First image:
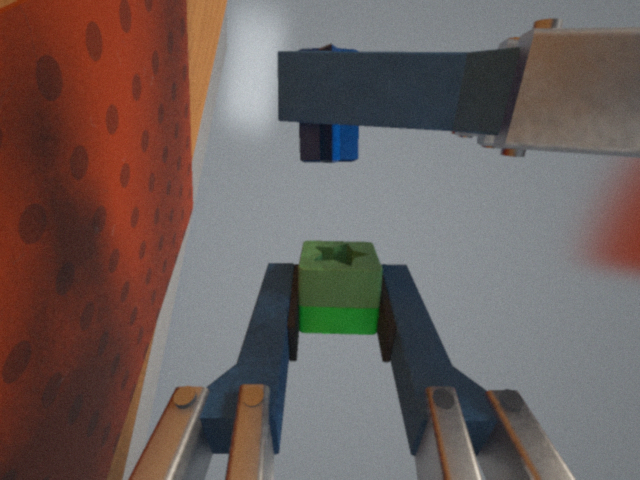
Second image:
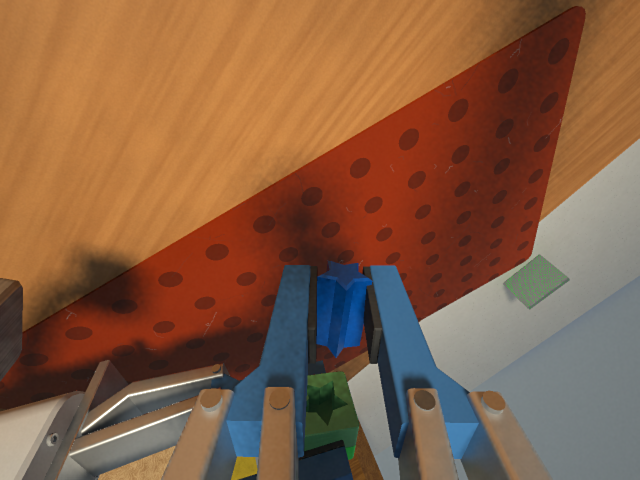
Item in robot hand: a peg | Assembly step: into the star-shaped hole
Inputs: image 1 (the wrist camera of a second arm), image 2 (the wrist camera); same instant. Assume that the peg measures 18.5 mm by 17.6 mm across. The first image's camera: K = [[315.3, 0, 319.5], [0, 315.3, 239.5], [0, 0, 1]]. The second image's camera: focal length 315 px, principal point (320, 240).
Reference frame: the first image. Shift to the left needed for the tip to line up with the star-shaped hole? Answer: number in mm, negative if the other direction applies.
-5

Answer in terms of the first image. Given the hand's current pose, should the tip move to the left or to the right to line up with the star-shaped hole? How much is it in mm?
Right, 5 mm

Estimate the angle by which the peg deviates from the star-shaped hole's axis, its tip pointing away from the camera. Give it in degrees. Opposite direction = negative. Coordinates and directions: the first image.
-2.9

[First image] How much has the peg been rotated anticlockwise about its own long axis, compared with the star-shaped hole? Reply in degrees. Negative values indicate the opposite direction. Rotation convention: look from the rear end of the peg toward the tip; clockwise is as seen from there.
-10.9

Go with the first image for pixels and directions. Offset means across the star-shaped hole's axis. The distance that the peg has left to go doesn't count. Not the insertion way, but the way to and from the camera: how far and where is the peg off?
4 mm too far from the camera

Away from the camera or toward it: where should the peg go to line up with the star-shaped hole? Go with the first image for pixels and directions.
Toward it
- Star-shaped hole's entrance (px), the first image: (339, 253)
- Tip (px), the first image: (328, 161)
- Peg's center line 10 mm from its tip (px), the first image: (328, 129)
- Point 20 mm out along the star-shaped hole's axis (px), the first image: (341, 196)
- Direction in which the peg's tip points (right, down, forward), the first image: [0.01, 0.95, 0.30]
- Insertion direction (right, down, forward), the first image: [-0.02, 0.94, 0.35]
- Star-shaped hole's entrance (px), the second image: (322, 400)
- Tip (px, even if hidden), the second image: (334, 340)
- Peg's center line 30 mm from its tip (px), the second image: (344, 275)
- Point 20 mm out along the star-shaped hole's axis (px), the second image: (325, 368)
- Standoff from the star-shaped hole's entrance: 30 mm
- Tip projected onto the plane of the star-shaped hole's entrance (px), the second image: (330, 389)
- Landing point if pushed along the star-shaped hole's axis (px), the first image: (326, 248)

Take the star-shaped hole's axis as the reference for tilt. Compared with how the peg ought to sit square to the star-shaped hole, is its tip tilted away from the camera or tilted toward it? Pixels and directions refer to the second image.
Toward it

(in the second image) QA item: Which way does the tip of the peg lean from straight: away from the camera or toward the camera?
The tip leans 2.5° toward the camera.
